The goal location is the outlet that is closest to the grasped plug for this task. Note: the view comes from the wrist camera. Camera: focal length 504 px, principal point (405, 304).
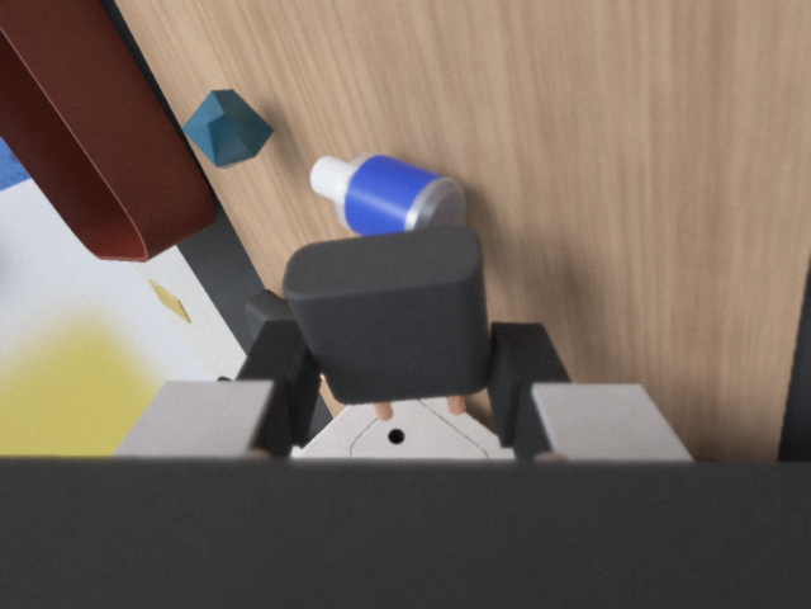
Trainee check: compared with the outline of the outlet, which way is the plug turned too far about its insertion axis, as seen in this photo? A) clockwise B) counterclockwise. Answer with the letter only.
B
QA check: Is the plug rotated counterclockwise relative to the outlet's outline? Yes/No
Yes
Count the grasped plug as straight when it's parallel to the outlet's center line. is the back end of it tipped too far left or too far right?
left
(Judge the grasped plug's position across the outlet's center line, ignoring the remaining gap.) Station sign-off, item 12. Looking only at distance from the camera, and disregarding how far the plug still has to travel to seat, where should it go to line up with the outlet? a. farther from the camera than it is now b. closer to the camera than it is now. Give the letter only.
a
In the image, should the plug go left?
No
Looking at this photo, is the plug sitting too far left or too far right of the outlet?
It's sitting too far left.
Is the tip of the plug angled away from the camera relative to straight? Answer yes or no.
no
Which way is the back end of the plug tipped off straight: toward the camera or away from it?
The back end is tipped away from the camera.
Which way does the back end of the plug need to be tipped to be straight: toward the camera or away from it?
The back end needs to be tipped toward the camera.
